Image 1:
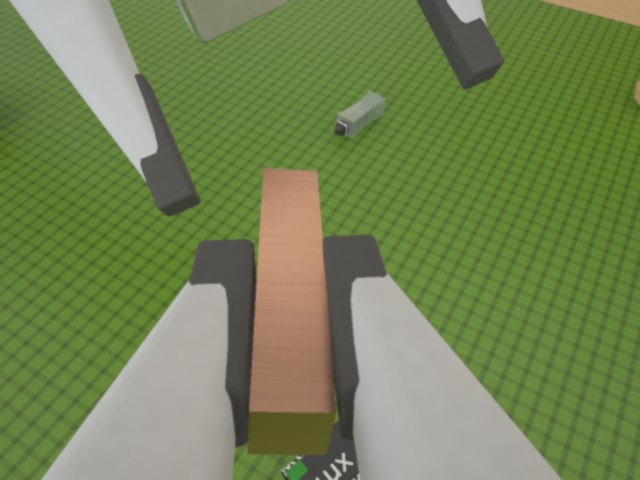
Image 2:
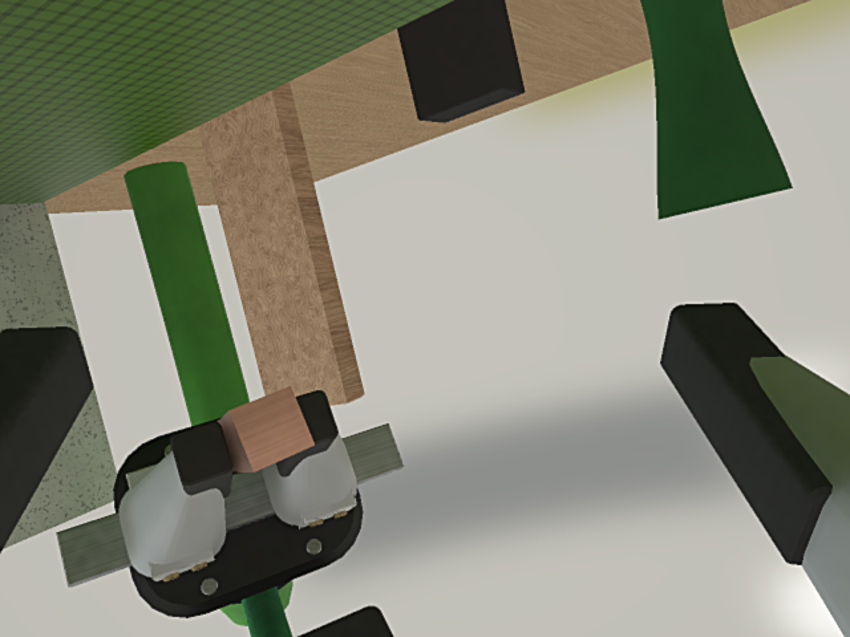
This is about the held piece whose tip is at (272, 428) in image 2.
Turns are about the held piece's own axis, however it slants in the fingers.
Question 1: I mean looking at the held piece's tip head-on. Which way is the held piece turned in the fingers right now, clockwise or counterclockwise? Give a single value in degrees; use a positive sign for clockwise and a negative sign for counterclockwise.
-5.8
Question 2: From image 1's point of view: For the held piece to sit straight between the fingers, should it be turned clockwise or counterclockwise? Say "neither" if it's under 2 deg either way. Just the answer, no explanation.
Counterclockwise
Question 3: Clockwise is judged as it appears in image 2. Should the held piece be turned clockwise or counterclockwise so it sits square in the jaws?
Clockwise
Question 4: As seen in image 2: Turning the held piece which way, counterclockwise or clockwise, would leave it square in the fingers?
Clockwise
